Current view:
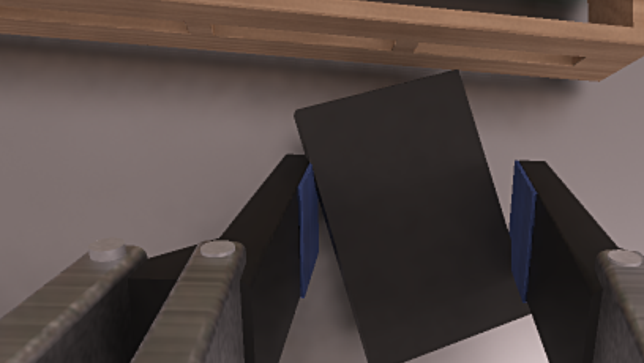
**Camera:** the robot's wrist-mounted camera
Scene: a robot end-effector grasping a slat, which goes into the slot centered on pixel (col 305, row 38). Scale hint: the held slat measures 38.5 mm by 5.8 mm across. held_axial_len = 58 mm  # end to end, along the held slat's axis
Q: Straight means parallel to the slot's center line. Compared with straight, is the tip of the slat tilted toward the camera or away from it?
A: The tip is tilted 4° toward the camera.
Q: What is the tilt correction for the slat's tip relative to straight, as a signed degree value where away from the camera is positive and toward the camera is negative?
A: +4°
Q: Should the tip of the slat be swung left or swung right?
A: It should be swung right.
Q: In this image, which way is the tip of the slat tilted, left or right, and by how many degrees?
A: Left, 19 degrees
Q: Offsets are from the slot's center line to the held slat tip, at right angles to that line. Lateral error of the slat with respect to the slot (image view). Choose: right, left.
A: Right
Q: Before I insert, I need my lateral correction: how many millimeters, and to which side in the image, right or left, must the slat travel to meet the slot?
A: 16.4 mm, left
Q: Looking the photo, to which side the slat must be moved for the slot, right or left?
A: Left
